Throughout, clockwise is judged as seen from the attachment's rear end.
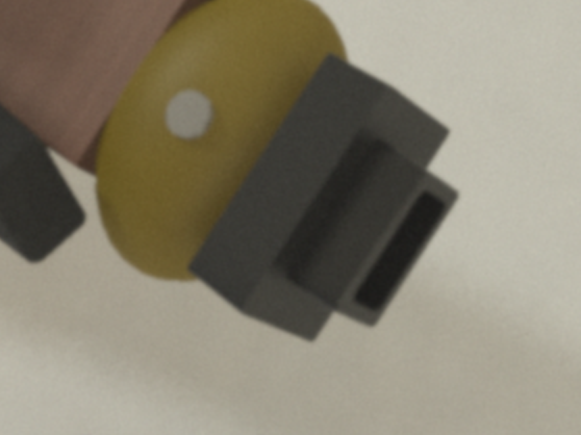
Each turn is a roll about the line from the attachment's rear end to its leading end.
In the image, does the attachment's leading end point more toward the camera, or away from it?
Toward
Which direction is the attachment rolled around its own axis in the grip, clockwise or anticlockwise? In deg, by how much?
Clockwise, 19 deg
